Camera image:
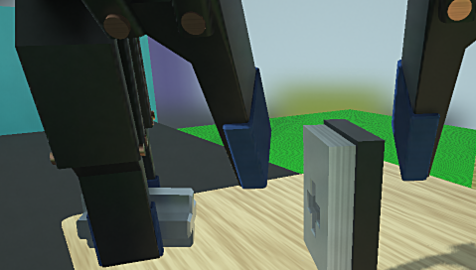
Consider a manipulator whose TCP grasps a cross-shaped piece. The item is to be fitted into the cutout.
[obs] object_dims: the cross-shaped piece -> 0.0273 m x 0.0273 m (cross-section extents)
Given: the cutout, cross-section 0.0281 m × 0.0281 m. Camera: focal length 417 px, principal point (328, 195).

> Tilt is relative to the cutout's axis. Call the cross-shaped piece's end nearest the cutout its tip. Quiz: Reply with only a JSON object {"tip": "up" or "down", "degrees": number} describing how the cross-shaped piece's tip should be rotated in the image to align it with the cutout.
{"tip": "up", "degrees": 5.3}
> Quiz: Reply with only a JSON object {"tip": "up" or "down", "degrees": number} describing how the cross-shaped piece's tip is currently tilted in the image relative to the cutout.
{"tip": "down", "degrees": 5.3}
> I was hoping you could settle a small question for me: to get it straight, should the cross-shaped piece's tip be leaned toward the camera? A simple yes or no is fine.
No
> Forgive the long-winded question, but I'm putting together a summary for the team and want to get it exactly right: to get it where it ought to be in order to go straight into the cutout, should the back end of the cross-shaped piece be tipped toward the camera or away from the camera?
Toward
